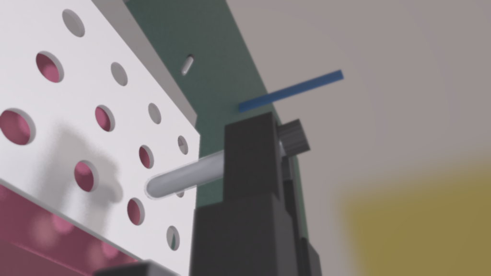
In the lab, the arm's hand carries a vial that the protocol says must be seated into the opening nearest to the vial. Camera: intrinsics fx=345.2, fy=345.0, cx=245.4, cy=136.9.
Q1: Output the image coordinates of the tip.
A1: x=146, y=191
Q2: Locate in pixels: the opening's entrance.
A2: x=136, y=211
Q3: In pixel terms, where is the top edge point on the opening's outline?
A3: x=133, y=197
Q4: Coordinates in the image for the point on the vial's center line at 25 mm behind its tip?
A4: x=213, y=167
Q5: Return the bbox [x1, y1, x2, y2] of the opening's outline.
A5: [127, 197, 144, 225]
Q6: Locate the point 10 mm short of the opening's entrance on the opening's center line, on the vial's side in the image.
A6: x=160, y=204
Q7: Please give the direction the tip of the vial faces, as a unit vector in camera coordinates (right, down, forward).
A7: [-0.92, 0.34, 0.20]
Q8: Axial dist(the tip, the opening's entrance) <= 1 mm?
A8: no
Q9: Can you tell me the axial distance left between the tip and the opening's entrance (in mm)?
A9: 9.2
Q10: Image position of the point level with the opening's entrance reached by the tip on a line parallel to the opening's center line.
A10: x=123, y=198
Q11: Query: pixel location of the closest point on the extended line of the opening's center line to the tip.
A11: x=158, y=205
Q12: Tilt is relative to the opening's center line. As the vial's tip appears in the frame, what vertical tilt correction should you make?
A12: Tip tilted up
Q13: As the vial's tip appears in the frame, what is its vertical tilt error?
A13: Tip tilted down
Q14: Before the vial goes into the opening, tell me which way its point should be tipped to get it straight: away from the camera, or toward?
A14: Away
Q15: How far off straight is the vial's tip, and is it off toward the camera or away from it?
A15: 4°, toward the camera
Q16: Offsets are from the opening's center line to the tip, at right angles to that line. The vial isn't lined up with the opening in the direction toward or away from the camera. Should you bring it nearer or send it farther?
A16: Farther
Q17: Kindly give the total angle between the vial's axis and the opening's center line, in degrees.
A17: 6
